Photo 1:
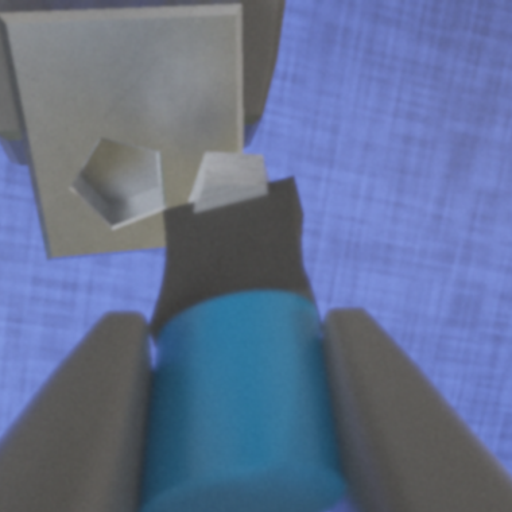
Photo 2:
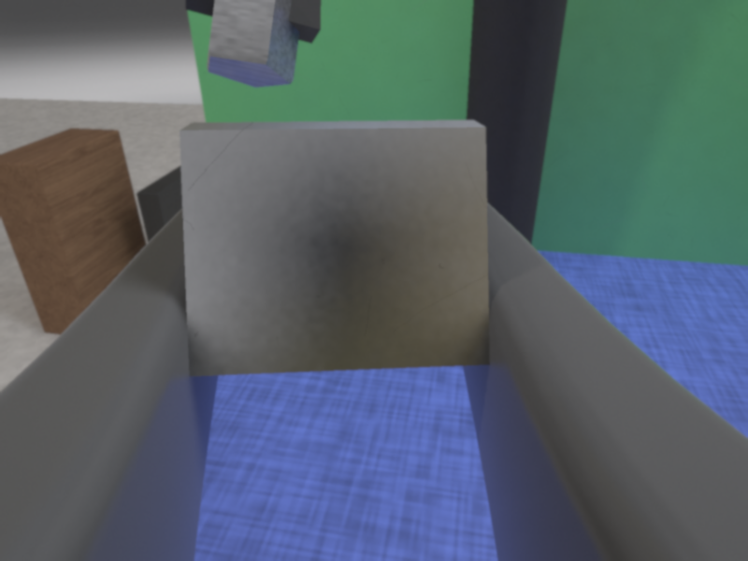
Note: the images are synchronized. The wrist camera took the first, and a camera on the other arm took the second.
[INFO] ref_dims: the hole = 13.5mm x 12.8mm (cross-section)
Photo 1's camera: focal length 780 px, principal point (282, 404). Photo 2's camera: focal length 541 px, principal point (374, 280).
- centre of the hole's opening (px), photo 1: (122, 184)
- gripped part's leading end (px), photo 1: (233, 187)
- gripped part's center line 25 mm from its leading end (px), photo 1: (235, 286)
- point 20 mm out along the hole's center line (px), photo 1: (133, 253)
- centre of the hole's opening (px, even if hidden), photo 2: (355, 160)
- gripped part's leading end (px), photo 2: (246, 73)
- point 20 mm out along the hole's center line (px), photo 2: (351, 19)
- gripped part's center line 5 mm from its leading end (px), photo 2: (251, 36)
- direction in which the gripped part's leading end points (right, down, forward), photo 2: [-0.14, 0.99, 0.04]
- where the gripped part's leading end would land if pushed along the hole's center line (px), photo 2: (249, 157)
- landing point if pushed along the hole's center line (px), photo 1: (219, 154)

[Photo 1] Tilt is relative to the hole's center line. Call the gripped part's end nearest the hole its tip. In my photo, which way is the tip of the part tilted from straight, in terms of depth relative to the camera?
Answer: Away from the camera

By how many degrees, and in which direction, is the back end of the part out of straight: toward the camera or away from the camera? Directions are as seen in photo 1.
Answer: 2°, toward the camera

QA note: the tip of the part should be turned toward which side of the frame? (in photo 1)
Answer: Left

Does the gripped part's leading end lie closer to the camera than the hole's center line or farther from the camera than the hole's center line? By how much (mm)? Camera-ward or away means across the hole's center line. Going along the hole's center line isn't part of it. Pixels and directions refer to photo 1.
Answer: 1 mm closer

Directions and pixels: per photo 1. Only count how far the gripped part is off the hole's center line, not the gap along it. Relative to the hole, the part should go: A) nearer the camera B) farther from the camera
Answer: B

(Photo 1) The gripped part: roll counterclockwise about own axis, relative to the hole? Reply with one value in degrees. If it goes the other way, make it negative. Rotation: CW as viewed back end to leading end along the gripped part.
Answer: +15

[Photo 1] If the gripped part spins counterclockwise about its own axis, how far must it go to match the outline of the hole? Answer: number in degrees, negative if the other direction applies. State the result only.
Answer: -15
